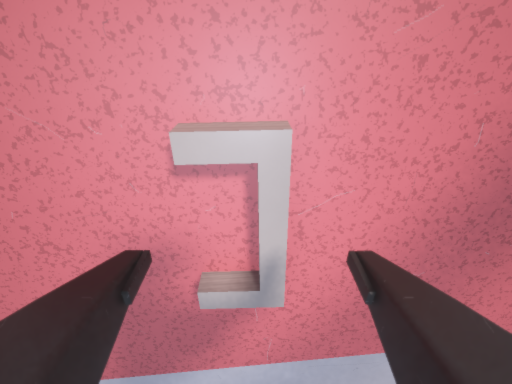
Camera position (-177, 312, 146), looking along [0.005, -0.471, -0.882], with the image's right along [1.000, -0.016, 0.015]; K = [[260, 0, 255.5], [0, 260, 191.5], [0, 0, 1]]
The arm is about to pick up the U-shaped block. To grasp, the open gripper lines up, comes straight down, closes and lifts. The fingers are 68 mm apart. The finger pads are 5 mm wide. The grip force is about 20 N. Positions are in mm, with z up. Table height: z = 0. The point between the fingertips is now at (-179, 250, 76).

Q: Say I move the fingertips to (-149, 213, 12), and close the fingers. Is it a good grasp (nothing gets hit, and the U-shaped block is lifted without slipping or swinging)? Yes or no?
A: Yes

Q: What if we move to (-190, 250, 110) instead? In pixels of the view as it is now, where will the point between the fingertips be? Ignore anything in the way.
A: (203, 355)

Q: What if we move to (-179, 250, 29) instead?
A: (250, 191)

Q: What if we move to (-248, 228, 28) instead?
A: (127, 229)

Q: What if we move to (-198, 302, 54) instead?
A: (188, 88)
